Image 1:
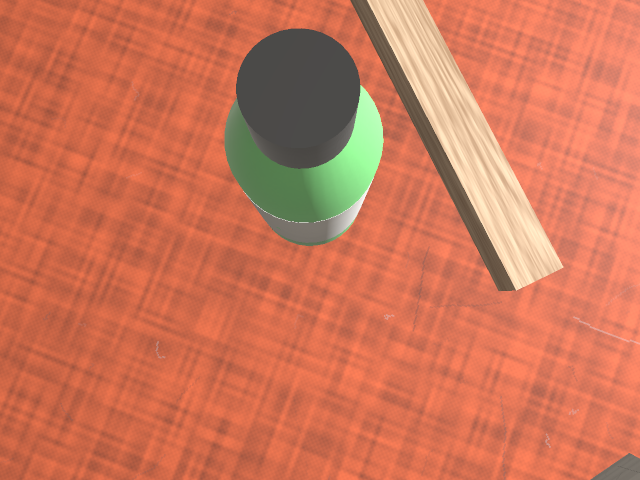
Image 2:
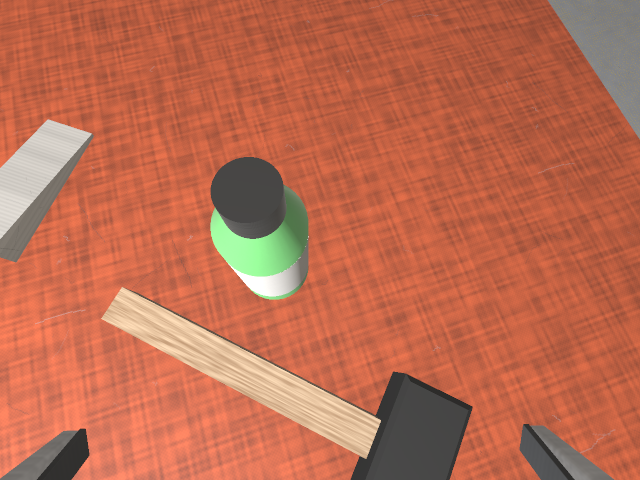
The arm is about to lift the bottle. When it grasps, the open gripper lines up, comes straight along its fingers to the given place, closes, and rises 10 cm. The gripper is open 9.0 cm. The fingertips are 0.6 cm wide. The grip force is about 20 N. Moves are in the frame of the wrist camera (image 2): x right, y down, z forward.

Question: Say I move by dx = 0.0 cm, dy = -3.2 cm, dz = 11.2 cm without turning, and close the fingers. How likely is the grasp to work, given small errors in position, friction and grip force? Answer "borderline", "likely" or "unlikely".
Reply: unlikely

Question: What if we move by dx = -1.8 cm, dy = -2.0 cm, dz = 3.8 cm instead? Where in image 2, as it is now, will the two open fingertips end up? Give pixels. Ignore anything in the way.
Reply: [105, 308] and [396, 308]

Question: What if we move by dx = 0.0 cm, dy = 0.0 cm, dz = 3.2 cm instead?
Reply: [157, 381] and [462, 379]

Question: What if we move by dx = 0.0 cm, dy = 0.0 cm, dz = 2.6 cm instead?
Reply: [146, 390] and [471, 388]
